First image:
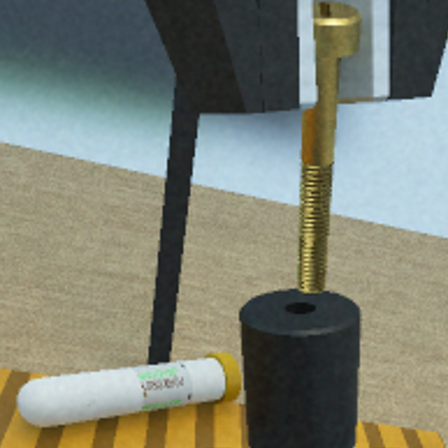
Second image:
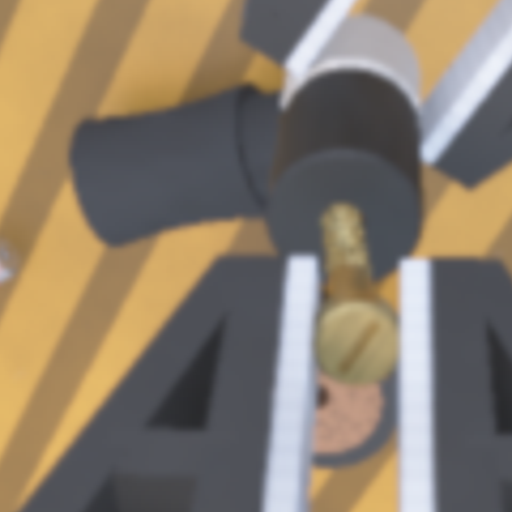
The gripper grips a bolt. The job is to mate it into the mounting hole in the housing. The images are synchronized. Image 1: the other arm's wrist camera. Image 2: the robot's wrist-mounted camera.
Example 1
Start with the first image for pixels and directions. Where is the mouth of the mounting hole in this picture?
(300, 308)

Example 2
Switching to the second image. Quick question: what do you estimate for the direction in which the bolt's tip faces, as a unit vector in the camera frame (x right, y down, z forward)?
[-0.07, -0.44, 0.89]

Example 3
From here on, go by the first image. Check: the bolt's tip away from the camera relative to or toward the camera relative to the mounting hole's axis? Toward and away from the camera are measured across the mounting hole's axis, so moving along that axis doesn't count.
Toward

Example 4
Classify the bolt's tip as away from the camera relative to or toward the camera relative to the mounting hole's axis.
Toward

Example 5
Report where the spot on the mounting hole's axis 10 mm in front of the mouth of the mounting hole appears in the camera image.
(299, 207)

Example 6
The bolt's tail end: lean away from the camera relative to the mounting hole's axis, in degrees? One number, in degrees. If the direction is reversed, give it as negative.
-12

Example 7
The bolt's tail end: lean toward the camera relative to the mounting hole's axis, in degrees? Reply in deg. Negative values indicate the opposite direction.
12

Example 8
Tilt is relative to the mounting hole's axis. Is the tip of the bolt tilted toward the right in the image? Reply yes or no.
no

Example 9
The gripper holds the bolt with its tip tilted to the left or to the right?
The tip is tilted to the left.

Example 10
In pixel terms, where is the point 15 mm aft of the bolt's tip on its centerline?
(318, 129)

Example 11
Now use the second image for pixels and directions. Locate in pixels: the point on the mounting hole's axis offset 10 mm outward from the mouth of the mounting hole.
(339, 293)

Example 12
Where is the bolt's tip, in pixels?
(341, 221)

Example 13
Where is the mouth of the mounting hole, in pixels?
(344, 223)

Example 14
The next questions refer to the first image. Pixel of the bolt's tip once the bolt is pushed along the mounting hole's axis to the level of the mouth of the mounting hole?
(311, 313)

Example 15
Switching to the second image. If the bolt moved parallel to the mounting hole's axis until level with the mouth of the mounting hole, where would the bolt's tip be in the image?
(343, 204)

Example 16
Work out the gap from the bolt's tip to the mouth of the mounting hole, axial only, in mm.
2.7

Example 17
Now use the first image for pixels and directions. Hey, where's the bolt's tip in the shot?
(310, 287)
